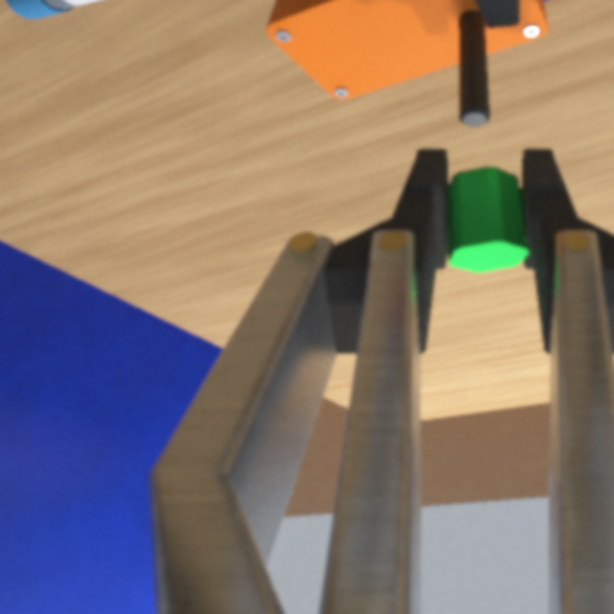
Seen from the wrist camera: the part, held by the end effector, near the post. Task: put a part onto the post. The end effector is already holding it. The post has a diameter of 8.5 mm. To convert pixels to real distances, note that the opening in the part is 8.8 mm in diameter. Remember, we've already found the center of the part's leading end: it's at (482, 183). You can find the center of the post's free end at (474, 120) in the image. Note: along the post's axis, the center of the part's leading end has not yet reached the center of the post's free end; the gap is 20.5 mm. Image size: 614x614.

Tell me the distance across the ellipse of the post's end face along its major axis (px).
23 px
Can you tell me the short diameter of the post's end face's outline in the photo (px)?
14 px
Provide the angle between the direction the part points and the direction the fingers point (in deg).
28 deg
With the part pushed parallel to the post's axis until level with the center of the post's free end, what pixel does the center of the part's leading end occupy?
(479, 113)
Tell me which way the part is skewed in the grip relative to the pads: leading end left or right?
left
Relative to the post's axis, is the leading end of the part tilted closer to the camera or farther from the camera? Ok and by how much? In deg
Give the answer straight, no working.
closer, 2 deg
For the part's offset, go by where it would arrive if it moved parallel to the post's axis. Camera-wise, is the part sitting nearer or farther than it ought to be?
nearer
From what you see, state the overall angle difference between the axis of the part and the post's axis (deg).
3 deg
